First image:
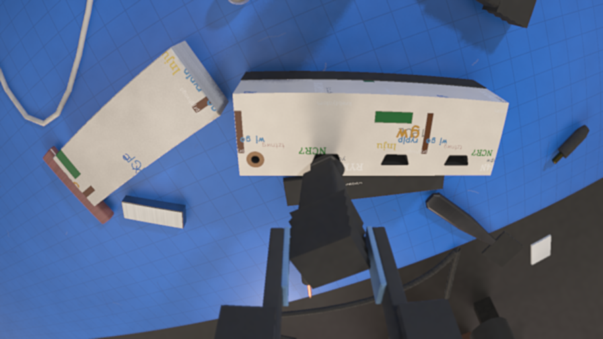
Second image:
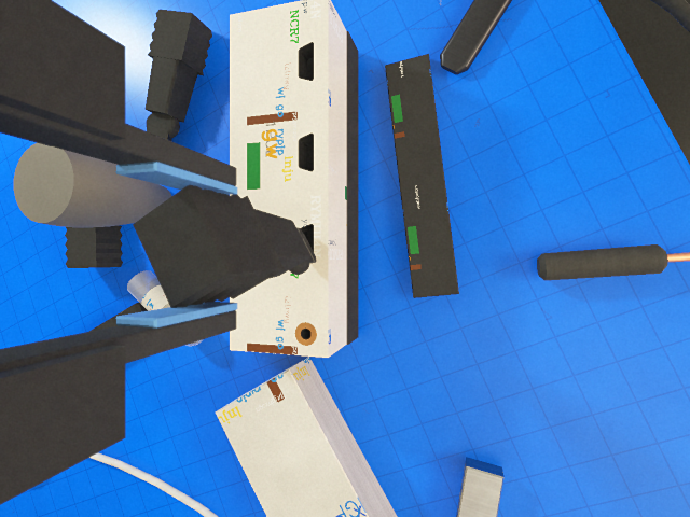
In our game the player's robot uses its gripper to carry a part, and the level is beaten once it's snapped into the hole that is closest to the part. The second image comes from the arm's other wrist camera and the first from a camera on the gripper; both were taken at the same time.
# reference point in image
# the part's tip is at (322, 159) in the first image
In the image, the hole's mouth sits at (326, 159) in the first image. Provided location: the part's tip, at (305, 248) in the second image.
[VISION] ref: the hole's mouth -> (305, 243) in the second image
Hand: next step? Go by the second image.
Roll the part 28° clockwise, as seen from its tail end. Move the part 2.0 mm toward the top of the picture. Then push it straight in.
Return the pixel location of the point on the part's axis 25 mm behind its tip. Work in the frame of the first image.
(324, 185)
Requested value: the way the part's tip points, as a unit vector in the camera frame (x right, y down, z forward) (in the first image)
[0.02, -0.50, 0.87]
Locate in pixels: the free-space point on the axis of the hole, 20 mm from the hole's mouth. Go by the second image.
(284, 241)
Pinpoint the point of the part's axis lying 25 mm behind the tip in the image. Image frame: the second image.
(278, 248)
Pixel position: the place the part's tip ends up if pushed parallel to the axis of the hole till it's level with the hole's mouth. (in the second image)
(305, 248)
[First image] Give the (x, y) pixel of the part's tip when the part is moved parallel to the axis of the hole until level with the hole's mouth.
(322, 159)
